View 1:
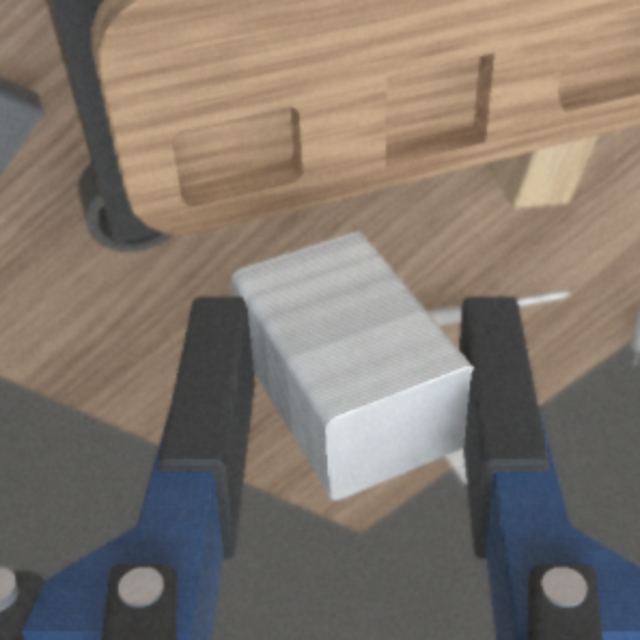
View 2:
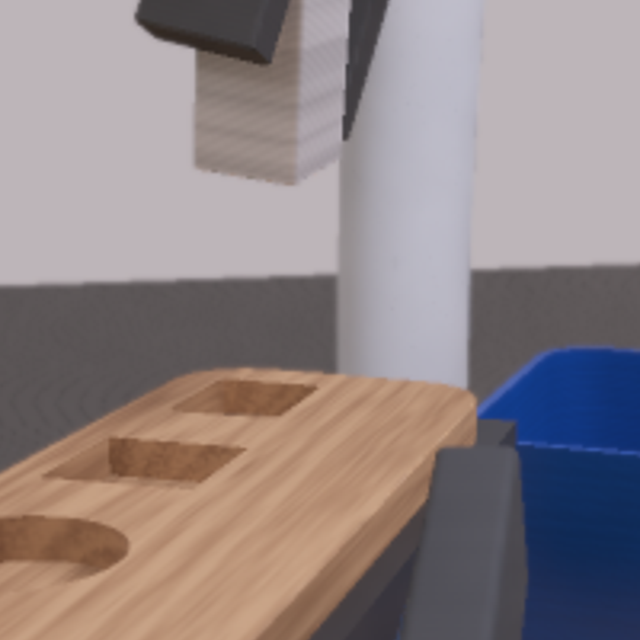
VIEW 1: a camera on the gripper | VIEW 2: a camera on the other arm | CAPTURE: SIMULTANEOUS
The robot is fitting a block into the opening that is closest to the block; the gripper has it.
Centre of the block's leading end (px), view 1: x=300, y=291
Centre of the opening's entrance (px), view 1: x=240, y=157
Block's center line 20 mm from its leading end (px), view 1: x=360, y=375
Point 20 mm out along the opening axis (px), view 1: x=271, y=231
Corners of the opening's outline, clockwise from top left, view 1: x=170, y=133, x=298, y=104, x=303, y=179, x=183, y=208
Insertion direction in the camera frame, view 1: [-0.34, -0.68, 0.65]
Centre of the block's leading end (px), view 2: x=269, y=162
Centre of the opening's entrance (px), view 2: x=247, y=398
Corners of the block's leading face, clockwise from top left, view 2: x=188, y=168, x=246, y=140, x=343, y=157, x=293, y=187
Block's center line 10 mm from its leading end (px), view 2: x=271, y=98
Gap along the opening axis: 37.8 mm
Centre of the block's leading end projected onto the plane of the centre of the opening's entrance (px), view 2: x=271, y=399
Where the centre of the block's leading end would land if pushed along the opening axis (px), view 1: x=235, y=141
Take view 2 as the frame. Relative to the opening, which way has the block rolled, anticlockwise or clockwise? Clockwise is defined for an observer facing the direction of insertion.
Clockwise
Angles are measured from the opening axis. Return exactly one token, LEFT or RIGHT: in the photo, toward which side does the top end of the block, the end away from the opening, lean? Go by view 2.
RIGHT
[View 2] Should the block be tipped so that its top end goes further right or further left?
left
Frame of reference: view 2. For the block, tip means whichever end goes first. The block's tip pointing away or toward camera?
away
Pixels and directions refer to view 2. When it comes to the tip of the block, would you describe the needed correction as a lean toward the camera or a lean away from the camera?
Toward
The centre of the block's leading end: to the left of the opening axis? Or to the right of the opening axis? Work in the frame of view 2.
Right
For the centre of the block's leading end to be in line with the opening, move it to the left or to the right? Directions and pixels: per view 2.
Left
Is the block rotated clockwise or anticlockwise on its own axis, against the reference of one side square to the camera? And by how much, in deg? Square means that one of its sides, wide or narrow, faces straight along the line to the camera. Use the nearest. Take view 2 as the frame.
21 deg clockwise
